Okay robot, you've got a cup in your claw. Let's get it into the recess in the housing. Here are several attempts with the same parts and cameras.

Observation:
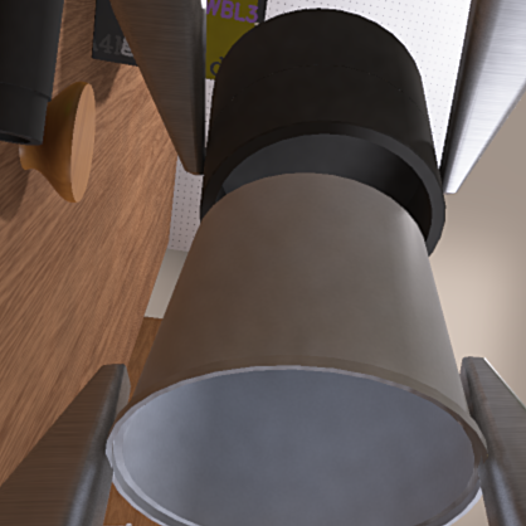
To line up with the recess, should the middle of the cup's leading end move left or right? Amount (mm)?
Right, 3 mm
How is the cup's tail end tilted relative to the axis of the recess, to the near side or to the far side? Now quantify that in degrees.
Far side, 0.4 degrees
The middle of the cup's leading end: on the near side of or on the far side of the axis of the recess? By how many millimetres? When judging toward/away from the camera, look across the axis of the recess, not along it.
Near side, 10 mm
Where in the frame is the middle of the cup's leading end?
(310, 264)

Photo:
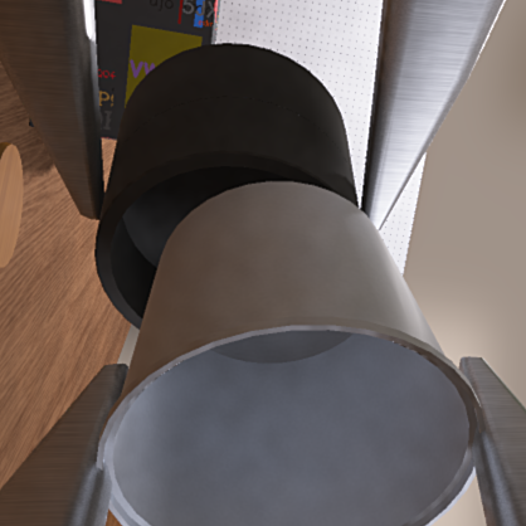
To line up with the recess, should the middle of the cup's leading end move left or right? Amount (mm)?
Left, 10 mm
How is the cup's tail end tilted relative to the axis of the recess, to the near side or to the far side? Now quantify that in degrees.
Near side, 2.8 degrees
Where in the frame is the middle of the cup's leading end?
(275, 280)

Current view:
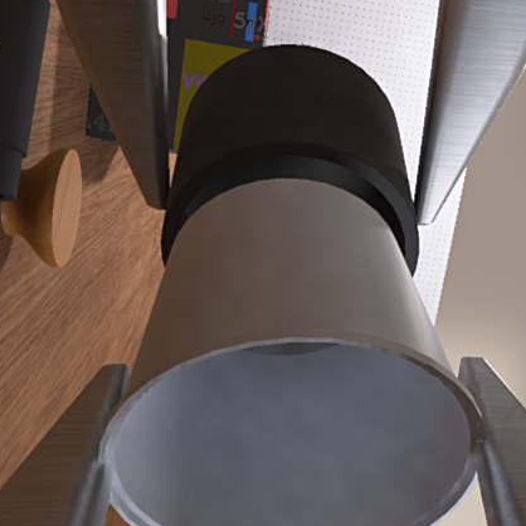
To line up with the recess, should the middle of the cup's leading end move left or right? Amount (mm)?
Right, 1 mm
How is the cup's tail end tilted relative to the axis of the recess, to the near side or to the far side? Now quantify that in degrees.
Far side, 1.3 degrees
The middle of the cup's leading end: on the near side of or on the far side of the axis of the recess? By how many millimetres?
Near side, 4 mm
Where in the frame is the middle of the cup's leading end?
(286, 275)

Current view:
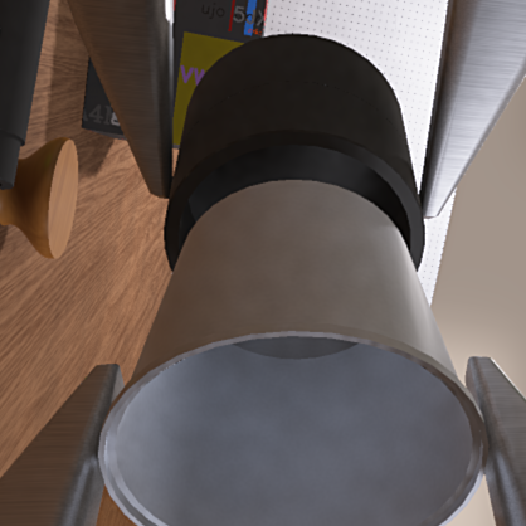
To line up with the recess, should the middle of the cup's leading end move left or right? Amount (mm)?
0 mm
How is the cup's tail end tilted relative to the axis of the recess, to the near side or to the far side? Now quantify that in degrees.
0.0 degrees
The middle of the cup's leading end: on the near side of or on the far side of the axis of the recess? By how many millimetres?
0 mm
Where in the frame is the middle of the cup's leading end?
(295, 278)

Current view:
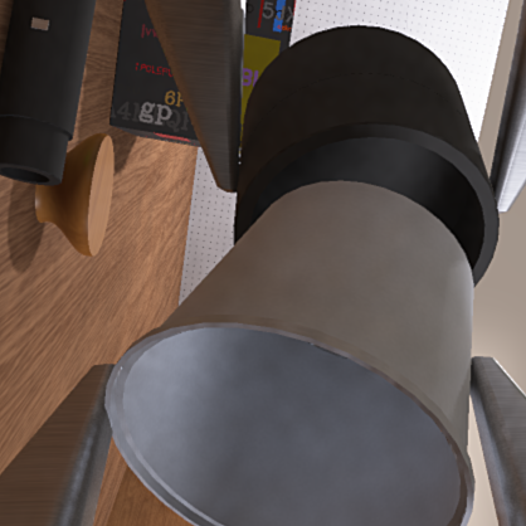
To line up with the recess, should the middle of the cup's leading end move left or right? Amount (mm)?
Right, 3 mm
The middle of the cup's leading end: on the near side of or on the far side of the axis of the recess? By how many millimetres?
Far side, 3 mm
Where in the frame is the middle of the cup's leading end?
(358, 280)

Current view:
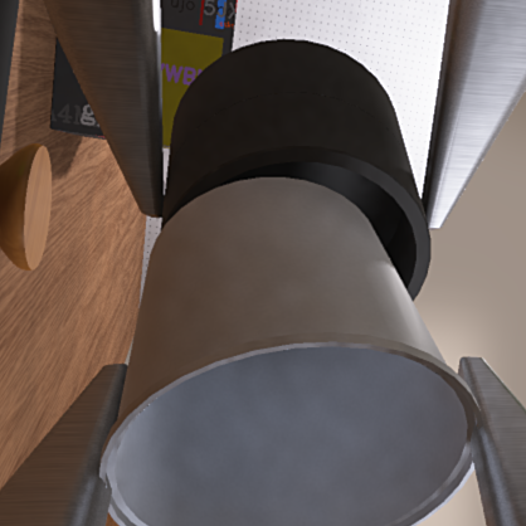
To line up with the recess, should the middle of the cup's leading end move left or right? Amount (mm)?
Right, 7 mm
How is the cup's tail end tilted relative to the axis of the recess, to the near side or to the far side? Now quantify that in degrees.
Far side, 1.8 degrees
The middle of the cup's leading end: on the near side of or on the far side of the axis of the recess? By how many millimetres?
0 mm
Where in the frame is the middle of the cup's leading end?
(266, 273)

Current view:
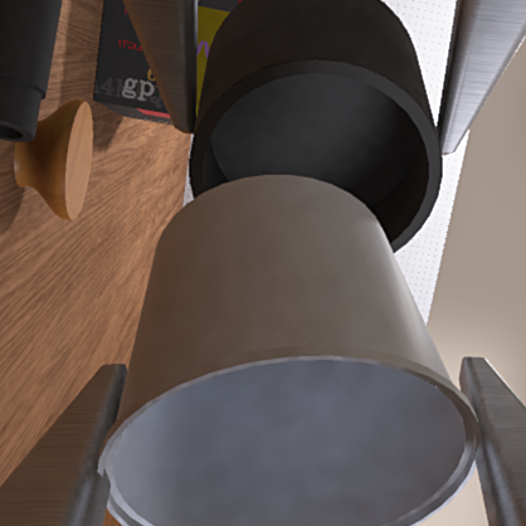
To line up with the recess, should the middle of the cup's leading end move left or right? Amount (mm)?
Right, 10 mm
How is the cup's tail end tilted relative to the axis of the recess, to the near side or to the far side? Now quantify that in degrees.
Far side, 5.5 degrees
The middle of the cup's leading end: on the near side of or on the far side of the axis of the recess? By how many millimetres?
Far side, 6 mm
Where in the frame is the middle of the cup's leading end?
(273, 268)

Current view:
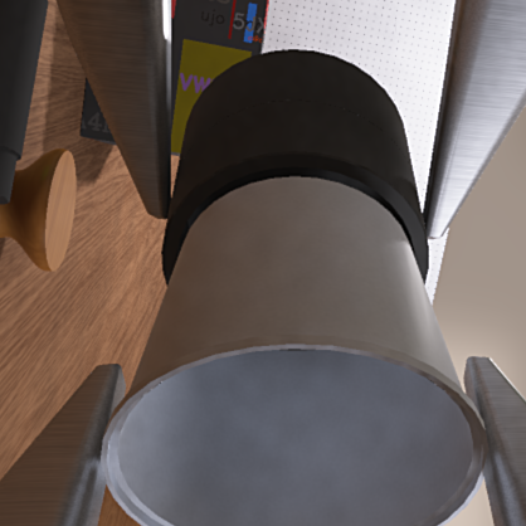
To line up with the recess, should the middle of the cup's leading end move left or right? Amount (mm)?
0 mm
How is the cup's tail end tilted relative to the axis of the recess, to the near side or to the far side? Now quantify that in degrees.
Far side, 2.8 degrees
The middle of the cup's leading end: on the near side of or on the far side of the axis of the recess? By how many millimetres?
Near side, 3 mm
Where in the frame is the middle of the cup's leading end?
(297, 272)
